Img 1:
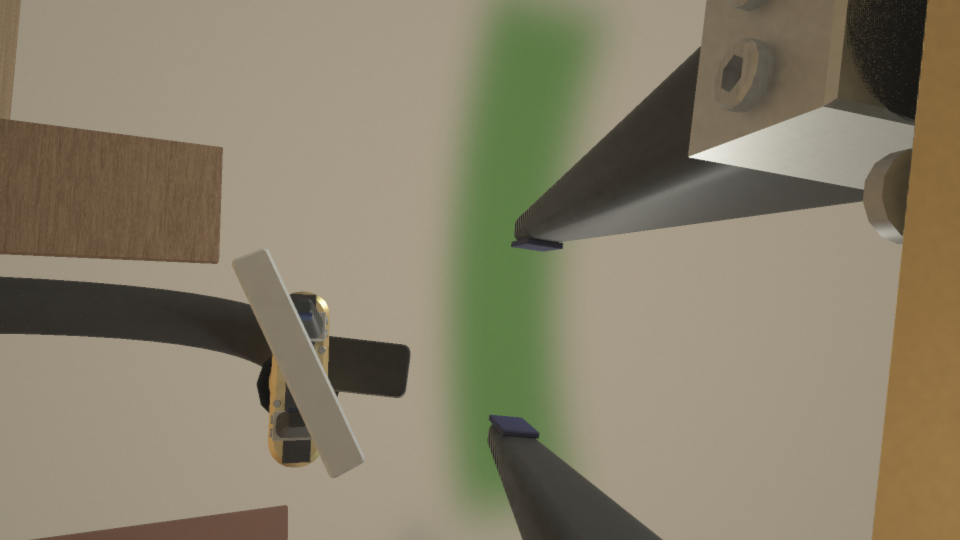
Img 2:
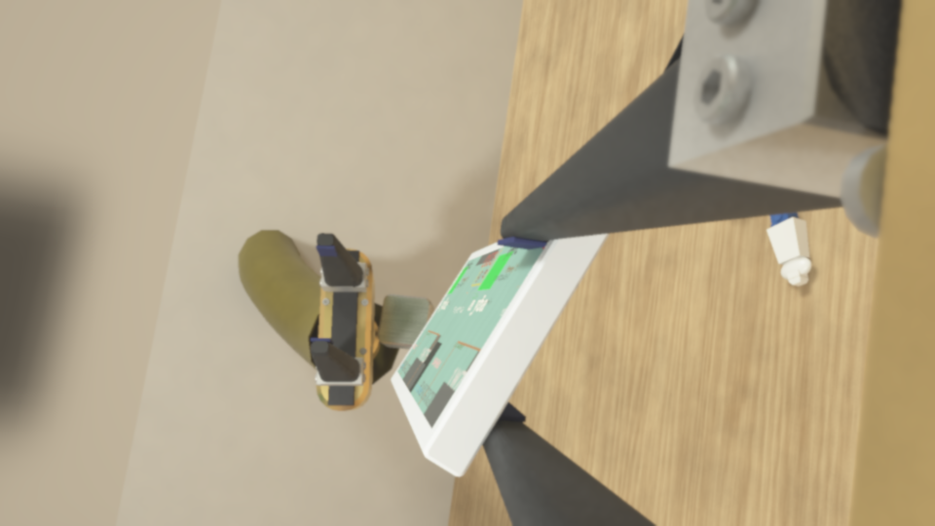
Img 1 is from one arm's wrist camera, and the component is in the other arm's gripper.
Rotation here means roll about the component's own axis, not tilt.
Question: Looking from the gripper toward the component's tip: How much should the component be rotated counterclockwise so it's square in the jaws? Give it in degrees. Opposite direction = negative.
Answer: 26

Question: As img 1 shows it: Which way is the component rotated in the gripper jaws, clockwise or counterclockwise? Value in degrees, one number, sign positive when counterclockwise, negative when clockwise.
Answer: 26

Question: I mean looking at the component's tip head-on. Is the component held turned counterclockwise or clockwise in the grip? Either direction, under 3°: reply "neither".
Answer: Counterclockwise

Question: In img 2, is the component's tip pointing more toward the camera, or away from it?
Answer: Away
